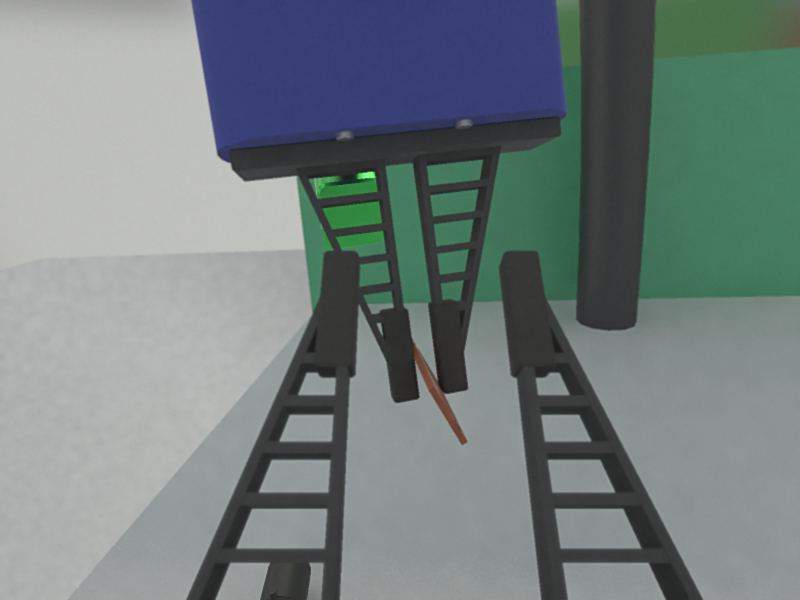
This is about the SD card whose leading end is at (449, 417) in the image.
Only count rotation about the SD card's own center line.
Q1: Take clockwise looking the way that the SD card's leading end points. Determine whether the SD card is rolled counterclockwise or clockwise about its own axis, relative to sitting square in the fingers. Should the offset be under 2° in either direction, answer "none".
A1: clockwise
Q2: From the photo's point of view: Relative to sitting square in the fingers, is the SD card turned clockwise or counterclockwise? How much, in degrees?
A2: counterclockwise, 23.0°
